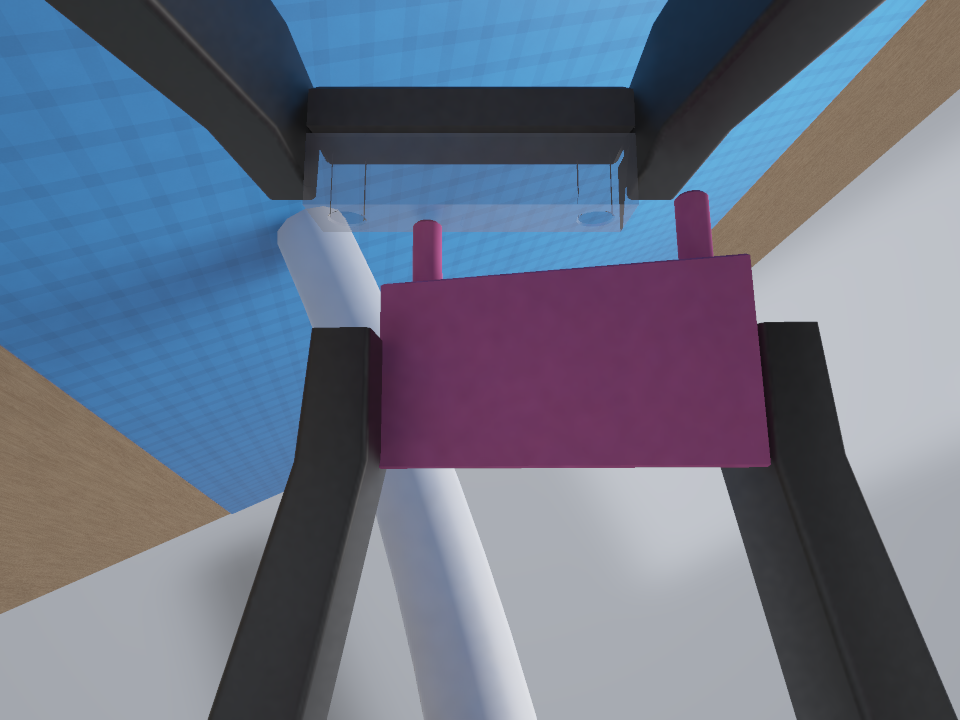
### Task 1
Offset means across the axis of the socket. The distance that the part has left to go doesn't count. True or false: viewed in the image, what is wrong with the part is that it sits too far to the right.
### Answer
True
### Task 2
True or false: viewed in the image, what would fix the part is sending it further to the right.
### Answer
False
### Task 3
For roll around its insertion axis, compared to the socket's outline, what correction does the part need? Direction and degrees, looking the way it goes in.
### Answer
Clockwise 13°
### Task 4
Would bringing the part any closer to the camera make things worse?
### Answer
Yes
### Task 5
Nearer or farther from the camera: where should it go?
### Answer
farther
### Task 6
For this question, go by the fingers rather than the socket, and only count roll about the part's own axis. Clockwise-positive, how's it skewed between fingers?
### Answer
-13°
